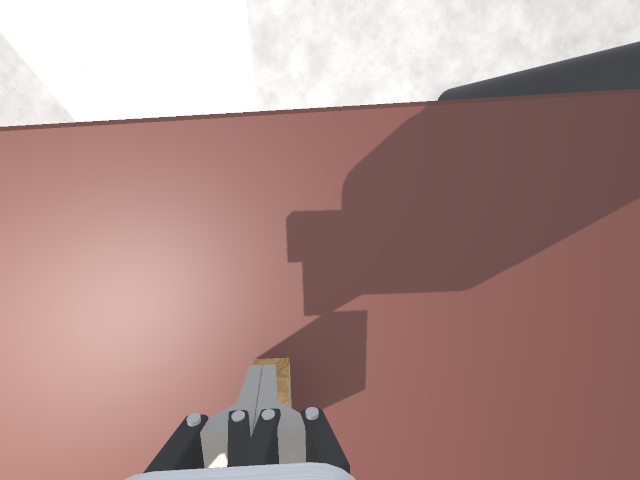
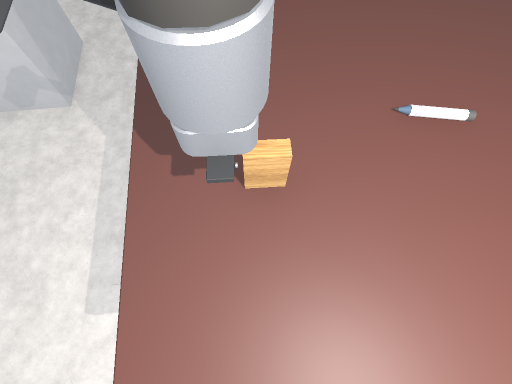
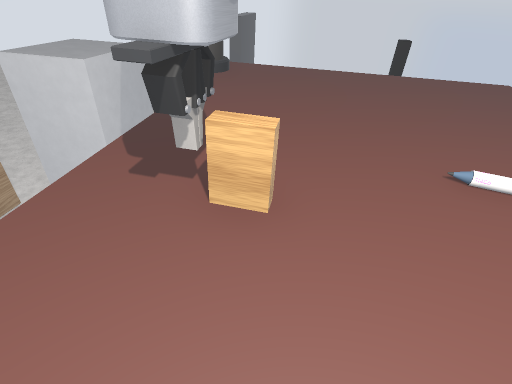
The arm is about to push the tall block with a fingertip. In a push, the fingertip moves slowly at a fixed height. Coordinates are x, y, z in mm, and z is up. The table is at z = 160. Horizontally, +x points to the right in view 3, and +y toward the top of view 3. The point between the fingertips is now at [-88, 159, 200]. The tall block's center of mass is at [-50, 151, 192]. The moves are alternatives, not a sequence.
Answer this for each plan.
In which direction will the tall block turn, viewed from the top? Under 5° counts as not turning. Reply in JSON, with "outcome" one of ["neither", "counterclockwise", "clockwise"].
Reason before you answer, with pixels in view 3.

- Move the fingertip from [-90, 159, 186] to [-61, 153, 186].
Center of mass: [242, 163]
Path: [188, 162] to [227, 168]
The line of the push goes through the center of mass.
That leaves almost no lever to turn it.
Answer: {"outcome": "neither"}

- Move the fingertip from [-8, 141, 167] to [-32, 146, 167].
Center of mass: [242, 163]
Path: [300, 202] to [266, 197]
The line of the push goes through the center of mass.
That leaves almost no lever to turn it.
Answer: {"outcome": "neither"}
